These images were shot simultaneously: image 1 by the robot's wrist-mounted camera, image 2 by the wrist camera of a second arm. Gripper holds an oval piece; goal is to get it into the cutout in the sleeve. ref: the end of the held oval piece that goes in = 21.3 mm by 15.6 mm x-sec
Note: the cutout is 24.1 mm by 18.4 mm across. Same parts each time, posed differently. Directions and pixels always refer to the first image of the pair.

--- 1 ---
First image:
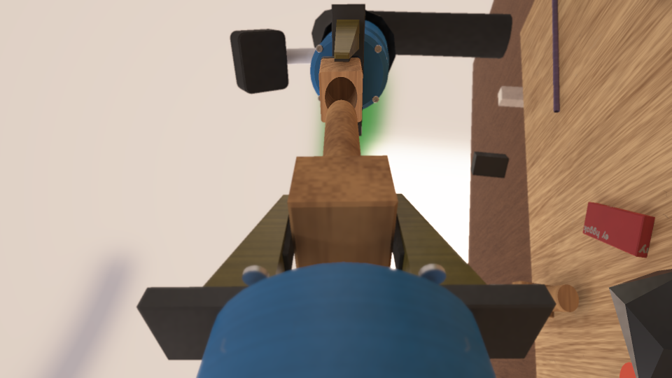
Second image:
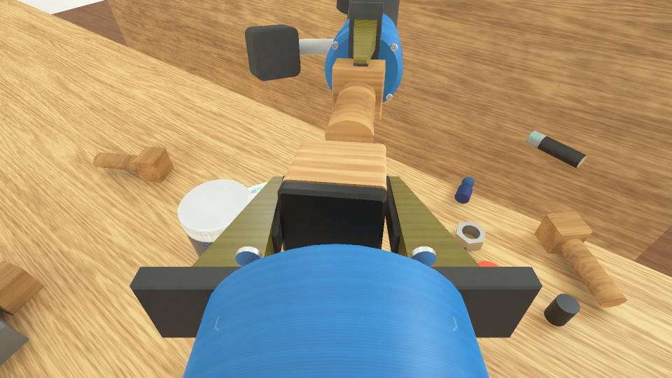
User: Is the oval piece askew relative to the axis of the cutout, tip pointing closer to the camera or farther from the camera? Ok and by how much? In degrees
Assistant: 0°
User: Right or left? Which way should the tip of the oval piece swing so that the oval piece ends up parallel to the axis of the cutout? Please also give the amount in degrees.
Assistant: 0°
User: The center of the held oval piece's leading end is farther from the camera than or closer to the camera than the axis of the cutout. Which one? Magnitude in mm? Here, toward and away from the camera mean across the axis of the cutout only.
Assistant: 0.0 mm
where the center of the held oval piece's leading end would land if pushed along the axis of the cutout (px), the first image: (341, 98)
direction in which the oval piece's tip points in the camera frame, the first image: [0.01, -0.59, 0.81]

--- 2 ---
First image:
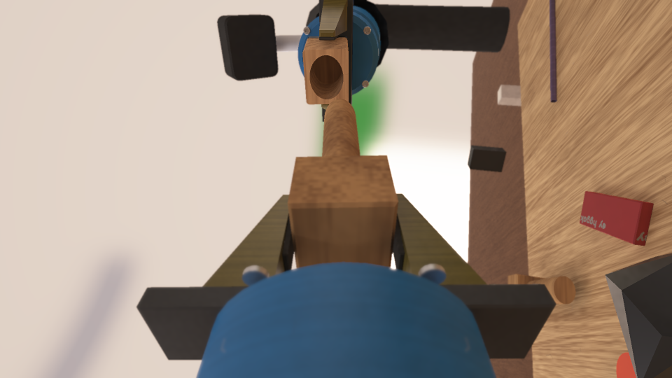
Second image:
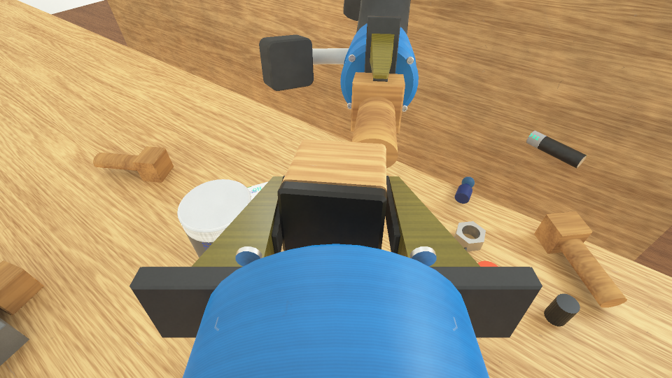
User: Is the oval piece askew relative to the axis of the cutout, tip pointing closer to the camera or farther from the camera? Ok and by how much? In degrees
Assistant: 0°
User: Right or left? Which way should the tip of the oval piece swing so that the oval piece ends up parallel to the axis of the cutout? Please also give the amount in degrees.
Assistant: 1° right
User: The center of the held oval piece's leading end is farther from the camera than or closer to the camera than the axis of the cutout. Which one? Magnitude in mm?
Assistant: 10.8 mm farther
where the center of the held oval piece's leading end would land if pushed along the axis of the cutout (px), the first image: (340, 97)
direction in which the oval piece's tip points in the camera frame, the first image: [0.00, -0.59, 0.81]

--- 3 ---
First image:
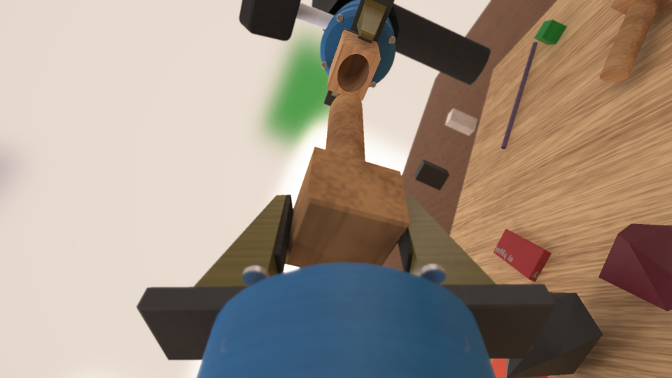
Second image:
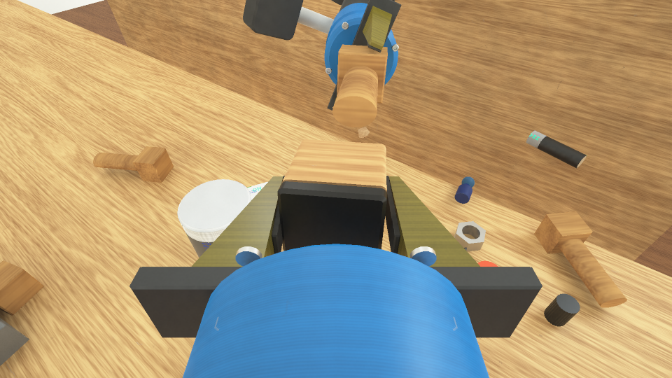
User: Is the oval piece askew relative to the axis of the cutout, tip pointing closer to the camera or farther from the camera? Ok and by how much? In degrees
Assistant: 0°
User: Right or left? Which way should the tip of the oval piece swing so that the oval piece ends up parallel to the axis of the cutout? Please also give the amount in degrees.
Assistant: 0°
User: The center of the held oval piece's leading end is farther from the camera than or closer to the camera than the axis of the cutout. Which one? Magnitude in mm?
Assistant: 0.6 mm closer
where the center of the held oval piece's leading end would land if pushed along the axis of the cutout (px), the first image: (346, 72)
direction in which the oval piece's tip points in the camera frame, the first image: [0.03, -0.64, 0.77]

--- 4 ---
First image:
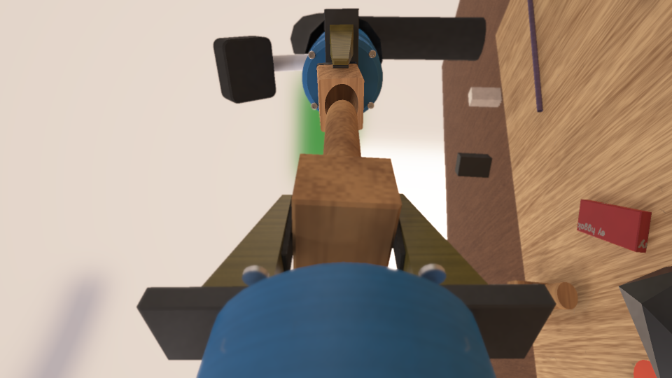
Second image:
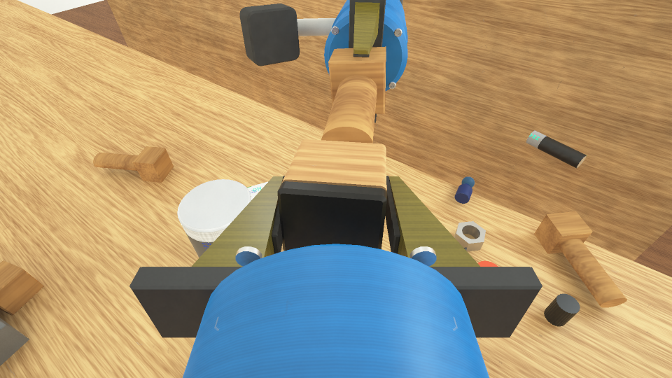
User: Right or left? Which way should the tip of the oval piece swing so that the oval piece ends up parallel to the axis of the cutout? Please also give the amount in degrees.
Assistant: 5° left
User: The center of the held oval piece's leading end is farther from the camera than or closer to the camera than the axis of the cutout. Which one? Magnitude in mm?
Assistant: 0.6 mm closer
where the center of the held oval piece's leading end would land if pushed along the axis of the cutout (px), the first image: (338, 105)
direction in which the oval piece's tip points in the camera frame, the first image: [0.01, -0.59, 0.81]

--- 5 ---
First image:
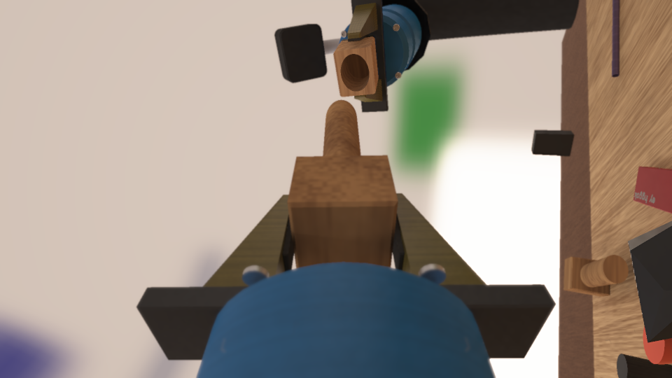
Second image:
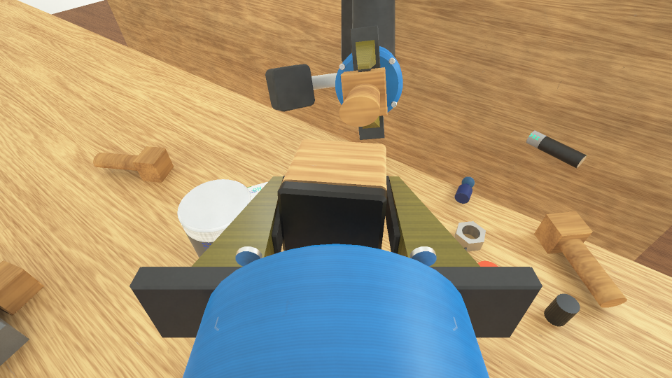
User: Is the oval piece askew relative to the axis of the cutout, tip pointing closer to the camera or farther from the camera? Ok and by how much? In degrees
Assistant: 4° farther
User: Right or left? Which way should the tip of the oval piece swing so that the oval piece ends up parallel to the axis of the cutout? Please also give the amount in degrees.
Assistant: 9° right
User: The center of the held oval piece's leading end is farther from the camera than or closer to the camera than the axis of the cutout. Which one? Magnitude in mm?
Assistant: 1.8 mm farther
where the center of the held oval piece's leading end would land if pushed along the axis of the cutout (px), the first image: (357, 77)
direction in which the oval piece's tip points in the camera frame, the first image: [0.01, -0.59, 0.81]
